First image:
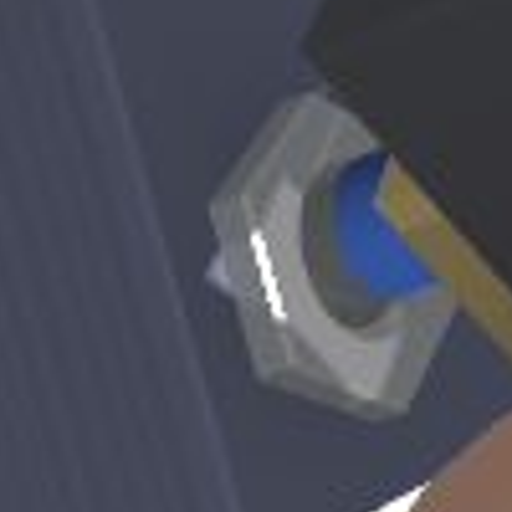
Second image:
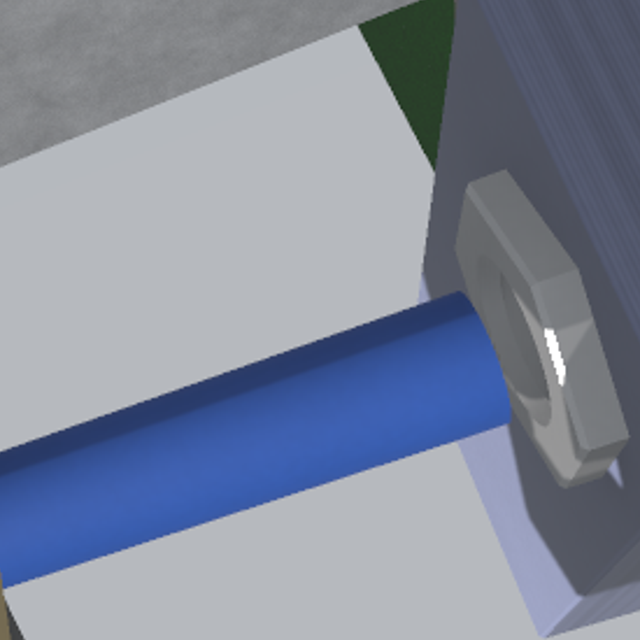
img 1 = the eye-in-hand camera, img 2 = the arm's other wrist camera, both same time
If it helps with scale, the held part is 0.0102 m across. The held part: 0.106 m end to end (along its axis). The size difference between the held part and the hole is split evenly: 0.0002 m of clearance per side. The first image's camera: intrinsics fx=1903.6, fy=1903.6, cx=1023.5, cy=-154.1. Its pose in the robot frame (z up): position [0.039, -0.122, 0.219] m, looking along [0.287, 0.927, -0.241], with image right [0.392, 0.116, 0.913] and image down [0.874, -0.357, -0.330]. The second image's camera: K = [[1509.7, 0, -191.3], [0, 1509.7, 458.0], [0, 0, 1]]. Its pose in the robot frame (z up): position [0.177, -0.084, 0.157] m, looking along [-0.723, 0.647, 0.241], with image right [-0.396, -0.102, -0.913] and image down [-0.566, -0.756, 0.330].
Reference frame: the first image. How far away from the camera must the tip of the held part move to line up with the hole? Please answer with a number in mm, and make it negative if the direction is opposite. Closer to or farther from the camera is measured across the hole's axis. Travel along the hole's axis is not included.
0.1
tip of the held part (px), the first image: [380, 225]
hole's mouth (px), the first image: [362, 249]
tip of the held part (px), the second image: [482, 357]
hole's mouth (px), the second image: [512, 340]
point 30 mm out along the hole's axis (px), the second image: [106, 478]
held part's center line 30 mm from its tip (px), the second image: [83, 492]
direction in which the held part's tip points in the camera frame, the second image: [0.91, -0.33, -0.24]
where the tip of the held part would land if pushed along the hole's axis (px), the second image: [511, 347]
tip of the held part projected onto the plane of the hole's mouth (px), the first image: [356, 233]
